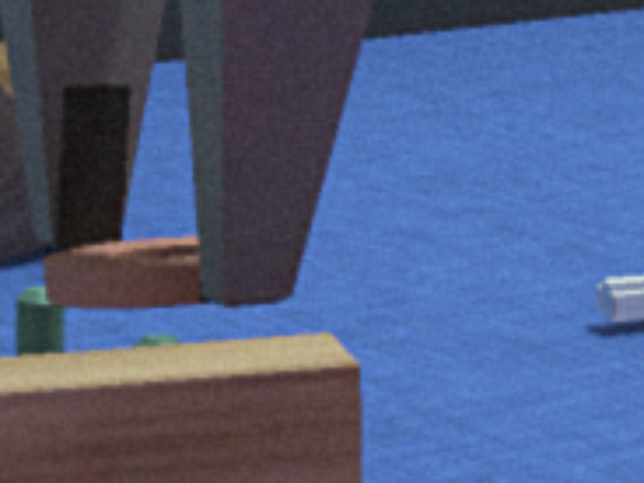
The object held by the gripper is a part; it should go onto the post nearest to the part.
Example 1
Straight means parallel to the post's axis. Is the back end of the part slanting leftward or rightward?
It slants leftward.
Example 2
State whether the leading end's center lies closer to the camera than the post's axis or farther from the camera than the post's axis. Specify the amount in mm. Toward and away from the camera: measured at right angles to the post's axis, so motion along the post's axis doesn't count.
Hard to tell from this view: somewhere between 7.0 mm closer and 5.0 mm farther. A closer look or another angle would help.
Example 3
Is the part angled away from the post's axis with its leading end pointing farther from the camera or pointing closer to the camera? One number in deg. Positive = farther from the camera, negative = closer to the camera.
-3
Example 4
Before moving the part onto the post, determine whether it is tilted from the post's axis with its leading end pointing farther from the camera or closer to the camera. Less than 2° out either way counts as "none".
closer
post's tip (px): [159, 336]
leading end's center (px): [166, 291]
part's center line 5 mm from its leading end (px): [164, 260]
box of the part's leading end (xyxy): [46, 274, 284, 310]
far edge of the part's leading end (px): [167, 275]
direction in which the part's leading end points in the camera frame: [0.06, 0.98, 0.19]
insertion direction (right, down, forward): [-0.06, 0.97, 0.23]
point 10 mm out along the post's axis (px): [162, 276]
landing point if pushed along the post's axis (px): [164, 340]
